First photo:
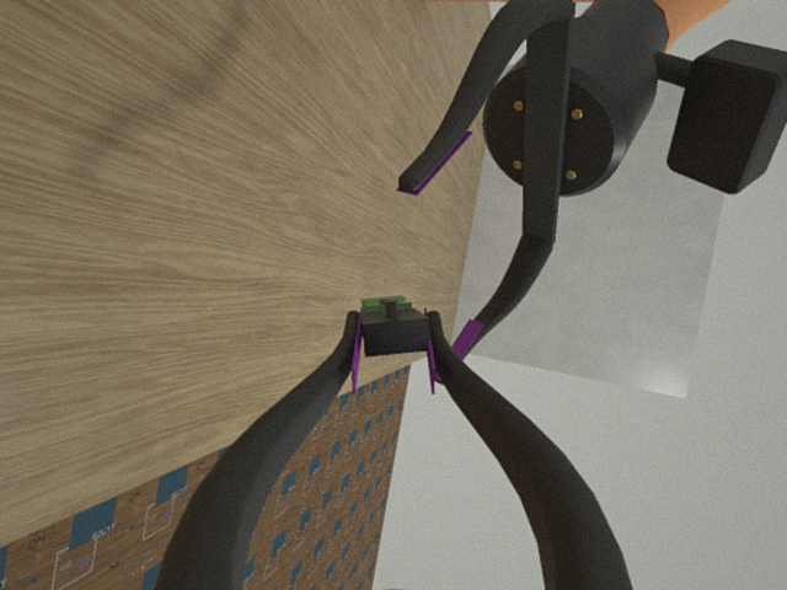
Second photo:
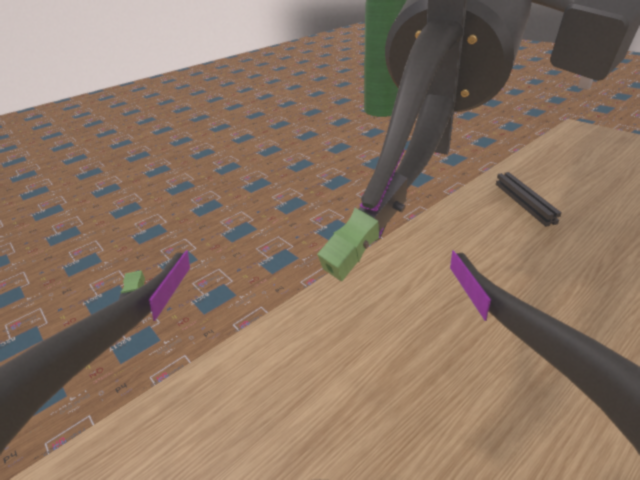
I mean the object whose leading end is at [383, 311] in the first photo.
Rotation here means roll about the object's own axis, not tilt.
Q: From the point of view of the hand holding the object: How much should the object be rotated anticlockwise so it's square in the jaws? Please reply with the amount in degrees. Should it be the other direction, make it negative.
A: -5

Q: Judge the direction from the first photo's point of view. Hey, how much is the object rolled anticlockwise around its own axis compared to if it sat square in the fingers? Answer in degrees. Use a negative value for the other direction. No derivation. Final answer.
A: 5
